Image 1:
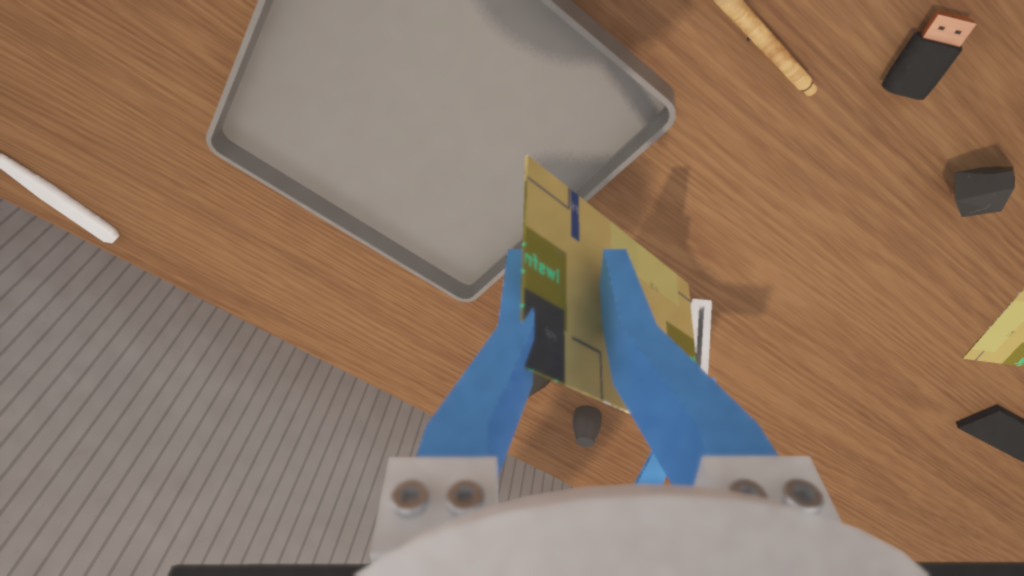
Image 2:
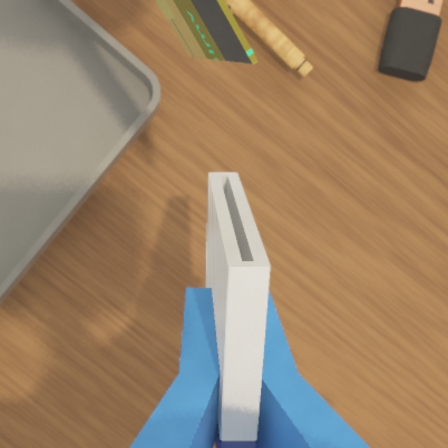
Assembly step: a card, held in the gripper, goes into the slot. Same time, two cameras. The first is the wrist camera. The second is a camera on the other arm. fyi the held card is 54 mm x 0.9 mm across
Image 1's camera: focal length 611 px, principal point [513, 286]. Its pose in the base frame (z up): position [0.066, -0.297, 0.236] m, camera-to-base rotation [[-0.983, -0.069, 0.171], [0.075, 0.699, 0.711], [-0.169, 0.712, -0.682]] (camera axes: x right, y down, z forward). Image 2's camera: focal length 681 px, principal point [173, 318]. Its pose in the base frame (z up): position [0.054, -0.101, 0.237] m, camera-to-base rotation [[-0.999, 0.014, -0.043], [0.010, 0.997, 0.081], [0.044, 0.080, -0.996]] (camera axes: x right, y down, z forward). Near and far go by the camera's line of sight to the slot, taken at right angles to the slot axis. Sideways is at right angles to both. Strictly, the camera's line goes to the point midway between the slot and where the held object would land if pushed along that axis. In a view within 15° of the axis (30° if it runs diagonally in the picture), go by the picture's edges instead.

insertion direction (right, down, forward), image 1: [0.13, 0.38, 0.92]
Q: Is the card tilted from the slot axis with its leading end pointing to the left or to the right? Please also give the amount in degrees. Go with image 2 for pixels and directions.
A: right, 33 deg
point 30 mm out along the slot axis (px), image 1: [711, 353]
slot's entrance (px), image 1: [697, 376]
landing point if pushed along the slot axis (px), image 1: [684, 381]
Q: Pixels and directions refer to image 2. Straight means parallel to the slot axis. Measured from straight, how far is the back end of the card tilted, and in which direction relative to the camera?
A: 4°, toward the camera
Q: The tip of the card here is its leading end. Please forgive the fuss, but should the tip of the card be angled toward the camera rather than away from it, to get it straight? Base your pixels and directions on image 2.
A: Yes
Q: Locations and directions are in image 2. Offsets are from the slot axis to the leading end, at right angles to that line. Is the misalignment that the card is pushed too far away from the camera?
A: No
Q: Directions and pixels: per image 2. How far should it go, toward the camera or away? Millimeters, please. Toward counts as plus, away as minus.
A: -3 mm
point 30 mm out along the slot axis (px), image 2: [241, 53]
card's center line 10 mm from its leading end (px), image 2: [187, 8]
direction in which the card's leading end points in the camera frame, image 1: [0.65, 0.36, 0.67]
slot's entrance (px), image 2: [233, 210]
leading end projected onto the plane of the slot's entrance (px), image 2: [211, 214]
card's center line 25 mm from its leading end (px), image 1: [656, 335]
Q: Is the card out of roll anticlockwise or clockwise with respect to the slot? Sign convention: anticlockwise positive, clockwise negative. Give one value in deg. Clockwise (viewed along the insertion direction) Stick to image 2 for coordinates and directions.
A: 10
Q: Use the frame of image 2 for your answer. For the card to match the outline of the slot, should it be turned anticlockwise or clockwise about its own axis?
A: clockwise
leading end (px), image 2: [216, 58]
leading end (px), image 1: [695, 359]
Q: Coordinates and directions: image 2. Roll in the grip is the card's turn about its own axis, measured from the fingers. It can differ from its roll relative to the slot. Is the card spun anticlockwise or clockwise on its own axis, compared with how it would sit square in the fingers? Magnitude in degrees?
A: clockwise, 3 deg
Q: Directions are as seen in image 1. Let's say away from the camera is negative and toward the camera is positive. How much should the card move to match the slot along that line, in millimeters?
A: -4 mm
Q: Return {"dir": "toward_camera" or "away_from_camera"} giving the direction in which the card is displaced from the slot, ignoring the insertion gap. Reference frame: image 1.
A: {"dir": "toward_camera"}
